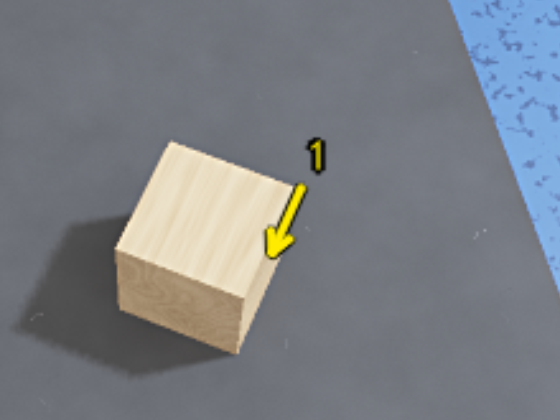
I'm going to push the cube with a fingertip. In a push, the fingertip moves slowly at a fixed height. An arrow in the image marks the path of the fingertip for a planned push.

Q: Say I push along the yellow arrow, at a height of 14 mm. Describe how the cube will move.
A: It slides, and turns clockwise by about 20° (seen from above).

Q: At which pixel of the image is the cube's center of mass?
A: [204, 250]

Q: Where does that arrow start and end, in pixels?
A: From [301, 187] to [271, 253]
